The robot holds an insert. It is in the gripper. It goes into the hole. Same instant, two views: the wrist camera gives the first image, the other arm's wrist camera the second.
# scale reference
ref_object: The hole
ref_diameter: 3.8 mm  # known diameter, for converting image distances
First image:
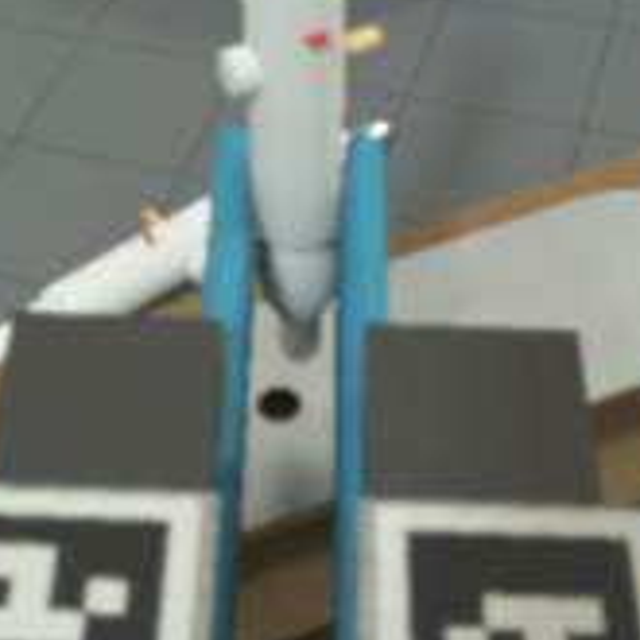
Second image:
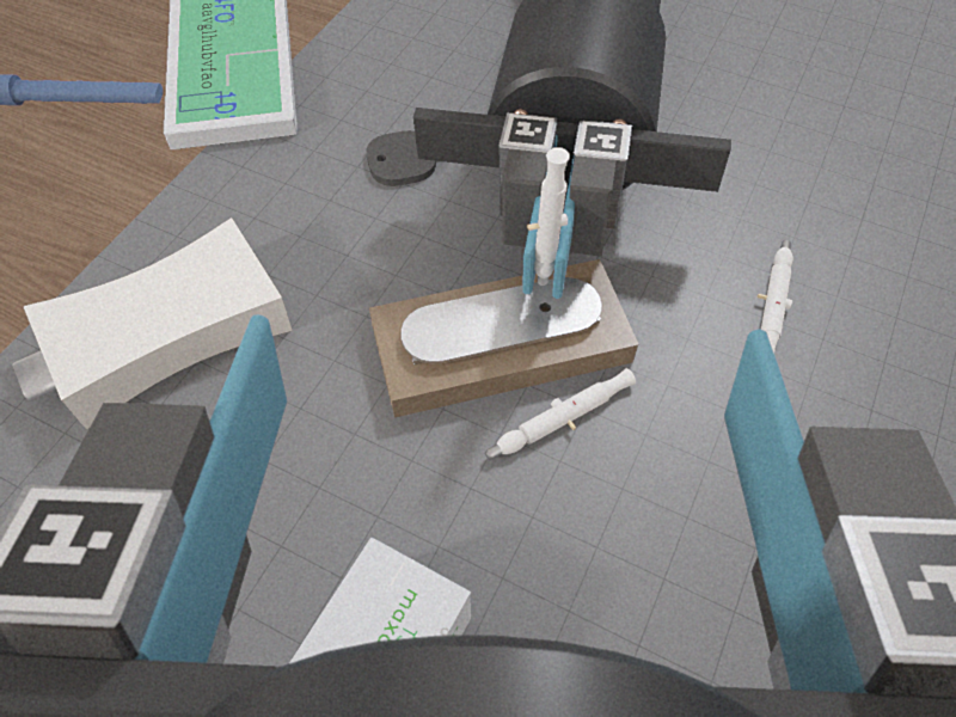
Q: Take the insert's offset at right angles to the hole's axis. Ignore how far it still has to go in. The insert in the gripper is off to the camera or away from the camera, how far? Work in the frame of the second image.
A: Away from the camera, 2.7 mm.
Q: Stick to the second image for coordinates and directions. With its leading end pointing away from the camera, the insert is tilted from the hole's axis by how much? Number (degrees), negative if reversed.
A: 1
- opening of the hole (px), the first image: (278, 404)
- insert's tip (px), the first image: (300, 351)
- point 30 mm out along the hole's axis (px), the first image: (272, 137)
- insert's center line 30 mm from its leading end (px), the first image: (293, 49)
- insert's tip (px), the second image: (542, 282)
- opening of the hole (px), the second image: (545, 307)
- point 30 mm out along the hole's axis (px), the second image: (552, 248)
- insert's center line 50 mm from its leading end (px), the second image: (555, 173)
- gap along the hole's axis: 9.5 mm
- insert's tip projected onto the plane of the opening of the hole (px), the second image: (540, 300)
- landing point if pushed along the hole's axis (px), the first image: (301, 427)
